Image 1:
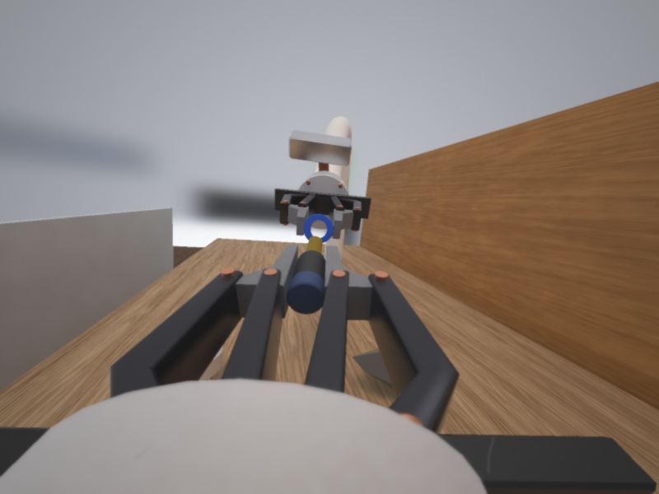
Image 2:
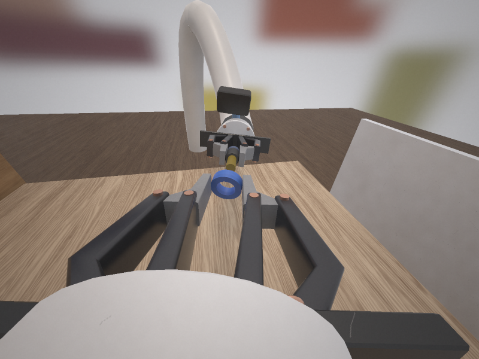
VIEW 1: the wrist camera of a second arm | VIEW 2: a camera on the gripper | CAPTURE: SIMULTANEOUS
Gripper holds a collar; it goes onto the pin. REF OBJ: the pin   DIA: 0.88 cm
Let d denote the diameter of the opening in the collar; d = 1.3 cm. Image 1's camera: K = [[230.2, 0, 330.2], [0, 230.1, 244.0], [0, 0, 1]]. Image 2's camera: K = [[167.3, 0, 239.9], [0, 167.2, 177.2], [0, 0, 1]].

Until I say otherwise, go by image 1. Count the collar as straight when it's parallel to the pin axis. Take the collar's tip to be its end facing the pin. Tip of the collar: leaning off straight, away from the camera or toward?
Toward
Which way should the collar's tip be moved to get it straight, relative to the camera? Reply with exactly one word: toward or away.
away
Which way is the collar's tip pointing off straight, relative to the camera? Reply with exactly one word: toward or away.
toward
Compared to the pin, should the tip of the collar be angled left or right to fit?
Right.
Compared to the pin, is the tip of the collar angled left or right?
Left.
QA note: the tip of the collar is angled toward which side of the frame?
Left
